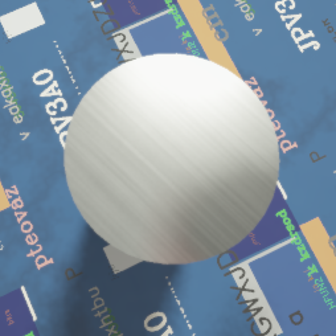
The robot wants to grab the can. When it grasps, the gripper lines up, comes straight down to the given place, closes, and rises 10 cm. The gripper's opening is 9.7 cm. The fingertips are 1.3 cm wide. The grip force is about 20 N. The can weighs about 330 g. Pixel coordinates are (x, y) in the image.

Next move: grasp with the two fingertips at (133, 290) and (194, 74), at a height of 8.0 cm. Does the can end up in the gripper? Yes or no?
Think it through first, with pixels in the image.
Way in: clear.
The fingers overlap it by 4.2 cm from their tips.
Width at the pads: 6.5 cm
Once gripped, the pads press on it head-on.
Weight: about 330 g
Center of mass: (155, 183), 0.3 cm horizontally from the middle of where it's gripped
The pads can hold that.
Answer: Yes
